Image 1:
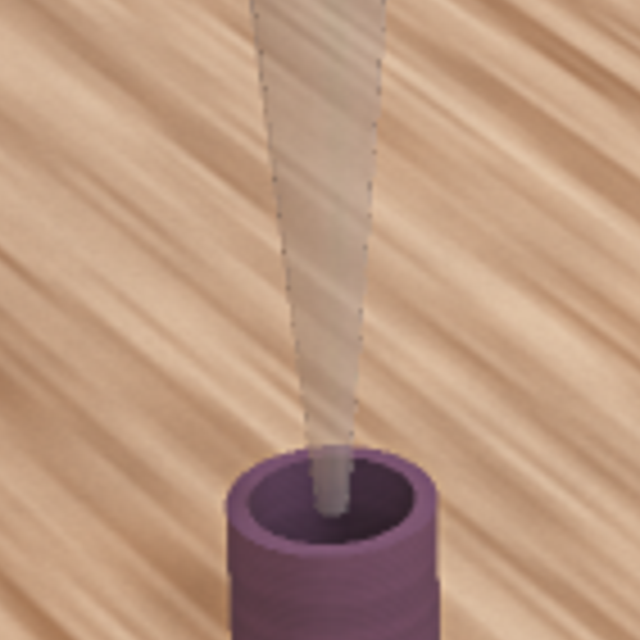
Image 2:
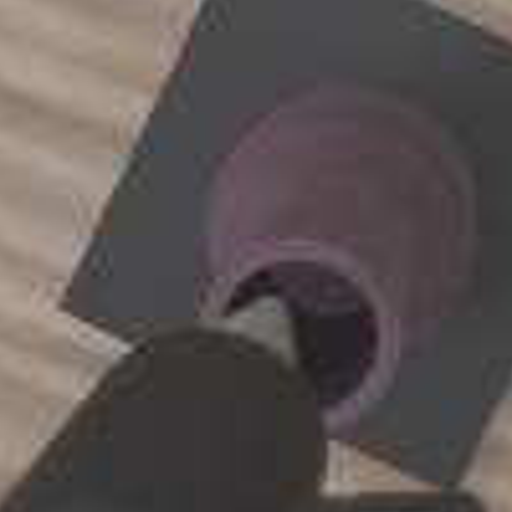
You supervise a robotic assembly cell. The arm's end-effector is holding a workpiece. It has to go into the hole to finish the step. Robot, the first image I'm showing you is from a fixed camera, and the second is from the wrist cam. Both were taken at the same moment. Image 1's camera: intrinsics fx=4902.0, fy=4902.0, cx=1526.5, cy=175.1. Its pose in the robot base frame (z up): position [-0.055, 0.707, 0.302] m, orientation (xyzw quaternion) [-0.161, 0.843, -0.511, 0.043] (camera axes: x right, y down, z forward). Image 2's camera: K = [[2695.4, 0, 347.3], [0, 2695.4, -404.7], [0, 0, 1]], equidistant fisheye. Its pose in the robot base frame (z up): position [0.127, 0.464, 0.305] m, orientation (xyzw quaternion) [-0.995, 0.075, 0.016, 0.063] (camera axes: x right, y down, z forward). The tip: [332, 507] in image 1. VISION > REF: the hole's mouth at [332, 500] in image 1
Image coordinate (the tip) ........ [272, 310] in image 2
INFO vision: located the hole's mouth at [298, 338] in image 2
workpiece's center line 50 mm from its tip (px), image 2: [212, 431]
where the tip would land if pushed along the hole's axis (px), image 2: [273, 308]
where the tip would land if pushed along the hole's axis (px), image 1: [332, 521]
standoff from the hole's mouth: 1.3 mm
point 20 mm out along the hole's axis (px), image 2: [280, 381]
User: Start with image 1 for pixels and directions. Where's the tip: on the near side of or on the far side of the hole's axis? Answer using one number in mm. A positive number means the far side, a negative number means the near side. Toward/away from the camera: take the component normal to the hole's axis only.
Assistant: -3.0
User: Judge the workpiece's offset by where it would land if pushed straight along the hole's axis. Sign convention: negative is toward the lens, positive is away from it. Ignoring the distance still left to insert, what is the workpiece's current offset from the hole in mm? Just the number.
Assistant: -3.0
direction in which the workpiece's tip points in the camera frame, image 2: [0.04, 0.12, 0.99]
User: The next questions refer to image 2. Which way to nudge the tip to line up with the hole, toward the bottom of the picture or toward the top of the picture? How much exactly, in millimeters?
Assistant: down, 2.3 mm
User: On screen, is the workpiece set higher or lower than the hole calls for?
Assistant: higher
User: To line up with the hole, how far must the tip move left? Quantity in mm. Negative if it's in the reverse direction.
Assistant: -1.9
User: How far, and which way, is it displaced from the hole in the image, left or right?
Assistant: 1.9 mm left
